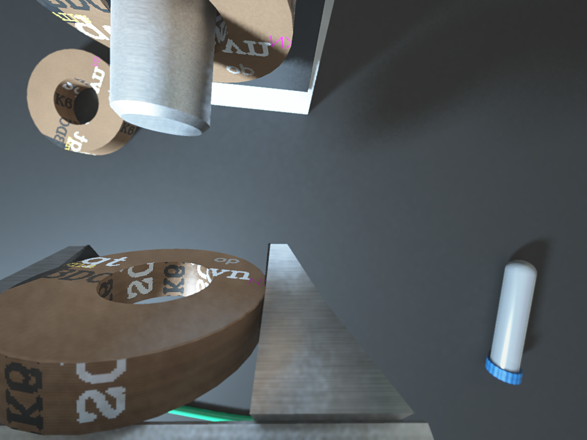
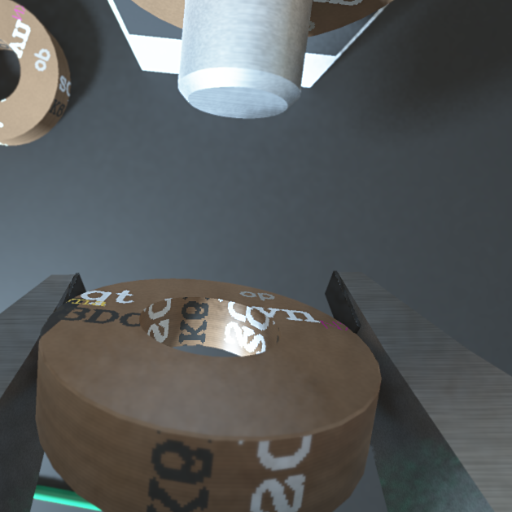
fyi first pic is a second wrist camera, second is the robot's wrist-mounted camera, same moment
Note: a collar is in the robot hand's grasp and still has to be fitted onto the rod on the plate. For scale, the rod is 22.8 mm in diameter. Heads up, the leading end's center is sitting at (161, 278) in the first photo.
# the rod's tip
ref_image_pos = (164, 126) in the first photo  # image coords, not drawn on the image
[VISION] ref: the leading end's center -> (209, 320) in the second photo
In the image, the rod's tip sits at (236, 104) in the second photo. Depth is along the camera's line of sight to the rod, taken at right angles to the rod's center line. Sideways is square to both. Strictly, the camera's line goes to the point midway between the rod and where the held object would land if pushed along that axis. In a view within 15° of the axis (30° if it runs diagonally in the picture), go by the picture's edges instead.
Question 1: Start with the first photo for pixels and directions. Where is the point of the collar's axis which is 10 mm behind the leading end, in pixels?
(160, 309)
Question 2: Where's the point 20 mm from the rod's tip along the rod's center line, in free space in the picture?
(161, 200)
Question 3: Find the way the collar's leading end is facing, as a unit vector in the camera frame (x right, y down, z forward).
[0.10, -0.99, -0.11]
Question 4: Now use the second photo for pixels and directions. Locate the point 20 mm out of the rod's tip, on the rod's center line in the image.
(225, 209)
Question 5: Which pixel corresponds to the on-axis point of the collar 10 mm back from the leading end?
(204, 364)
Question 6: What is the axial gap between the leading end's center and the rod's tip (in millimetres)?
43.9 mm
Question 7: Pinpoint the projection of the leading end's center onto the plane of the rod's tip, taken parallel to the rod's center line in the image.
(232, 108)
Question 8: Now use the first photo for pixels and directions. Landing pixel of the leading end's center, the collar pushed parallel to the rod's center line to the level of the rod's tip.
(167, 128)
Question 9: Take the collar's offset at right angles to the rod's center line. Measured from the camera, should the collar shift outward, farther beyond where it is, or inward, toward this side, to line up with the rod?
Inward
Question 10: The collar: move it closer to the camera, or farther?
Closer
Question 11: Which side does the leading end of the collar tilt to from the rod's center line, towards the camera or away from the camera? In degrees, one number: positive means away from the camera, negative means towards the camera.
0
